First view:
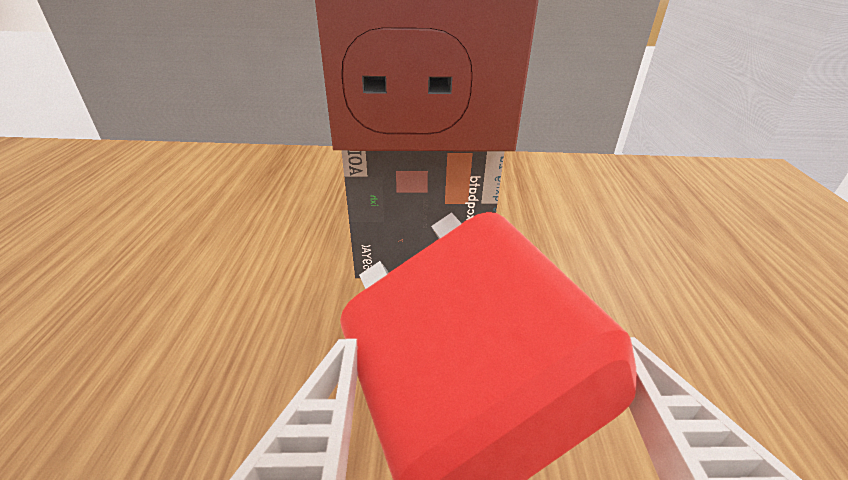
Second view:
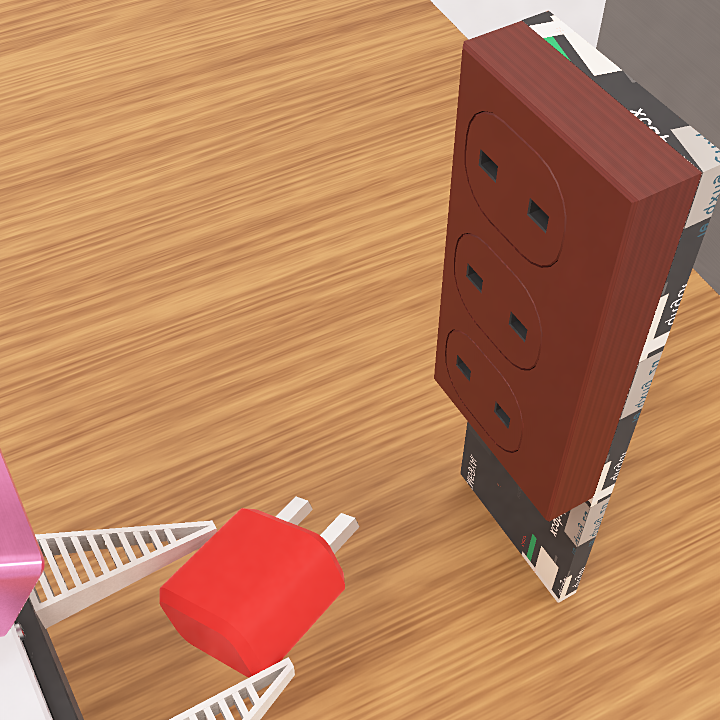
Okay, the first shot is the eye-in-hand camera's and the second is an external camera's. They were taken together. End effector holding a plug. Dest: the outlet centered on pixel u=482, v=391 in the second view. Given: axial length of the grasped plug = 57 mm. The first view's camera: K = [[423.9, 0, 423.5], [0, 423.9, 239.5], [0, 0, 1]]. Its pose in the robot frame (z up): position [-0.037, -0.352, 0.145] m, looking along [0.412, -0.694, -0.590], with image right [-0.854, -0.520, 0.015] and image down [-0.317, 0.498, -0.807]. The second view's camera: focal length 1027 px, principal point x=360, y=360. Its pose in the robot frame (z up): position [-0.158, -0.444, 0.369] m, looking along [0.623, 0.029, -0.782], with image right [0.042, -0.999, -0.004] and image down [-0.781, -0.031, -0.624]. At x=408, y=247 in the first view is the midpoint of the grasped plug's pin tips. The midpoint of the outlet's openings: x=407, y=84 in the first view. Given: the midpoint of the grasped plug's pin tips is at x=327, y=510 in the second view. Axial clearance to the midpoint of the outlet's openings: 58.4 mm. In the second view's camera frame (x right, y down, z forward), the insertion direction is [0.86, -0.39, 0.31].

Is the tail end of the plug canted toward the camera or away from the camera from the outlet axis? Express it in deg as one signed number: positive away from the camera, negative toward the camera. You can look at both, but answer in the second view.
-12

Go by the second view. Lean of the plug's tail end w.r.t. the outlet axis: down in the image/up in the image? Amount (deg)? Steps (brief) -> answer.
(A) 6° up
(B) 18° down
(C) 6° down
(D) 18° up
Tip at x=327, y=510
50 mm back along its center line: x=220, y=622
If it were straight, that would be at x=186, y=581
The difference has a component of 50.7 px down in the image
At about 3.32 px/mm, that's 50.7 / 3.32 = 15.3 mm
Its tail end leans asin(15.3 / 50) = 18° that way, so its tip points up in the image
So: B

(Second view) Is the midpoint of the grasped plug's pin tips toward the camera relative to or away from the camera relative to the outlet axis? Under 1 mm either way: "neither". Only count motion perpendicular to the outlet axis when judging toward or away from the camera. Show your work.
The second view: tip at x=327, y=510, outlet at x=482, y=391
The first view: tip at x=408, y=247, outlet at x=407, y=84
Let g be the gap along the axis, d the offset away from the second view's camera, and s the offset downward in the second view
s ≈ 12.2 mm
In the second view it looks 61.8 mm out along the axis: 0.92 g + 0.4 d - 0.01 s = 61.8
In the first view it looks 39.4 mm out along the axis: 0.28 g + 0.86 d + 0.43 s = 39.4
Solving: g = 58.3 mm, d = 20.7 mm
So: away

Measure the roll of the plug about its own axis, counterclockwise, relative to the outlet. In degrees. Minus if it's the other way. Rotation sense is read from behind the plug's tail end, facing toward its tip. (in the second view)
27

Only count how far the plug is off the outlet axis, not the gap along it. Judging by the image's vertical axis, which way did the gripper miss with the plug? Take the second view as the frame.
Down

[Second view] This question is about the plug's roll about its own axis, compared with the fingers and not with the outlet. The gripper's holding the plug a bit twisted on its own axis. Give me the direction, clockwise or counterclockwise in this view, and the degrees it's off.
Counterclockwise, 27°

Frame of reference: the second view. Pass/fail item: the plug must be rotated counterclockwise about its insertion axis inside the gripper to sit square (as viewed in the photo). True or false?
False
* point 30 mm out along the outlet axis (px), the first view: x=406, y=116
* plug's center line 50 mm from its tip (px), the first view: x=512, y=409
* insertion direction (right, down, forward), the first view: [-0.02, -0.59, 0.81]
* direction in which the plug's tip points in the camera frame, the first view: [-0.38, -0.53, 0.76]
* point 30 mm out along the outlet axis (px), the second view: x=403, y=429
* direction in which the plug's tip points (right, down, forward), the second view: [0.63, -0.60, 0.50]
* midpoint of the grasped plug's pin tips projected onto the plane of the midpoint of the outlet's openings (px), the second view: x=477, y=434
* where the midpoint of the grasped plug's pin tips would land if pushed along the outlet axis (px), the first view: x=409, y=151
